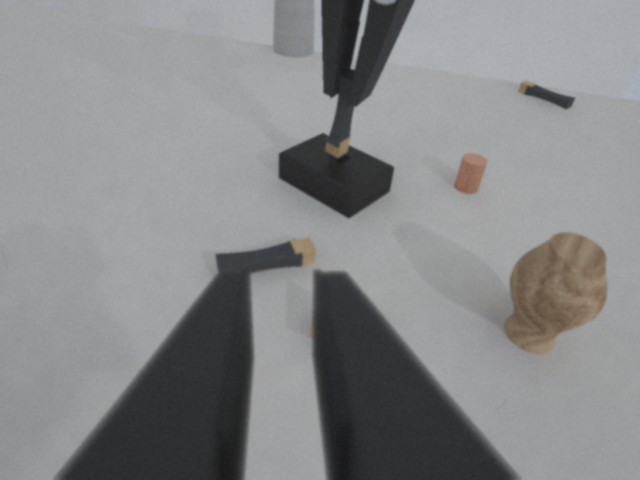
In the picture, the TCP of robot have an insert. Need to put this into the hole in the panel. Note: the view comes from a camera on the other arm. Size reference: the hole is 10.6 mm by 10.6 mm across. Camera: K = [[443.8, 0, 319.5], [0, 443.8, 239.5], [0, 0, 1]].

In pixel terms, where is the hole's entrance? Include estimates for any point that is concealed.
[339, 156]

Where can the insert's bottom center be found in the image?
[336, 151]

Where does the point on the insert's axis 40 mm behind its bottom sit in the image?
[349, 87]

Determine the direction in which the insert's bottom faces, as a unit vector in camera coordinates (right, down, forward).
[-0.15, 0.70, 0.70]

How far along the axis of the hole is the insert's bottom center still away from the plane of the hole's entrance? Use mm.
4.8 mm

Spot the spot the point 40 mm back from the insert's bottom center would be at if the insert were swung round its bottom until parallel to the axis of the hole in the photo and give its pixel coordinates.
[342, 83]

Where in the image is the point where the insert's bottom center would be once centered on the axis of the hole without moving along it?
[340, 149]

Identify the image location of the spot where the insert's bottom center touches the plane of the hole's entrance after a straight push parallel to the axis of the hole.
[335, 158]

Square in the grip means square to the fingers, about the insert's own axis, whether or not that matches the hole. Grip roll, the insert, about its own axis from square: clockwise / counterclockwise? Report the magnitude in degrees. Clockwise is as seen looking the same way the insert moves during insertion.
Can't tell exactly from this view: probably between 30° clockwise and 0°. I'd look again from closer, or from another side.

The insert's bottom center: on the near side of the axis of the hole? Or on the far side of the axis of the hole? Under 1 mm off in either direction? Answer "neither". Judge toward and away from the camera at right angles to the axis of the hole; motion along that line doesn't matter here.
Near side

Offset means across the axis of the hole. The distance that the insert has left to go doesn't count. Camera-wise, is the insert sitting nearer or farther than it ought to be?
nearer

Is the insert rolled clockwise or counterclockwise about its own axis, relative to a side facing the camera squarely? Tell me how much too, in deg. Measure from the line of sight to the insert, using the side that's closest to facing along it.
Unclear from this view: somewhere between 44° clockwise and 14° clockwise. I'd look again from closer, or from another side.

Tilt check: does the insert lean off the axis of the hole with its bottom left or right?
Left

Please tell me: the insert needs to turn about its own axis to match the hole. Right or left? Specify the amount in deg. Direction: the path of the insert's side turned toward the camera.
Can't tell exactly from this view: somewhere between 11° left and 18° right. A closer look or another angle would help.

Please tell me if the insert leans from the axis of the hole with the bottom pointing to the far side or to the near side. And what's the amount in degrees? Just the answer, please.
Far side, 4°

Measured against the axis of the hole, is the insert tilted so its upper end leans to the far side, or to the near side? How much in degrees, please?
Near side, 4°

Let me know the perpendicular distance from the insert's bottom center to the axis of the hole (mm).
3.5 mm

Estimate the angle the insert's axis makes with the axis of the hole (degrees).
7°
